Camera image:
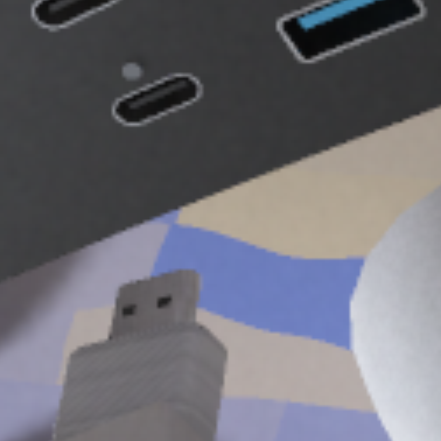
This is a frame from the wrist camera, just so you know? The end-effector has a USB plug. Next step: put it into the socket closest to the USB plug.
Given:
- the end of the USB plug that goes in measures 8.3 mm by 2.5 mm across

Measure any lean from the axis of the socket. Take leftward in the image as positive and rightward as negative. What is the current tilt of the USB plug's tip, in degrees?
-3°
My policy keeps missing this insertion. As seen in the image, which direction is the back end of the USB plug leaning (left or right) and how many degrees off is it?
Left, 3 degrees
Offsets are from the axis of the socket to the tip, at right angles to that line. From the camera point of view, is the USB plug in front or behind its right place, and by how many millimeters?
In front, 2.0 mm
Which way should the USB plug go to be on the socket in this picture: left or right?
left
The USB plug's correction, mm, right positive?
-2.4 mm
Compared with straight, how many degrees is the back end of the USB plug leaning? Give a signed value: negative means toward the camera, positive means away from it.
+10°
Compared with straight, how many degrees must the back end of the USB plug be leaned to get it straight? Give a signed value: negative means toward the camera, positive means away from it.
-10°
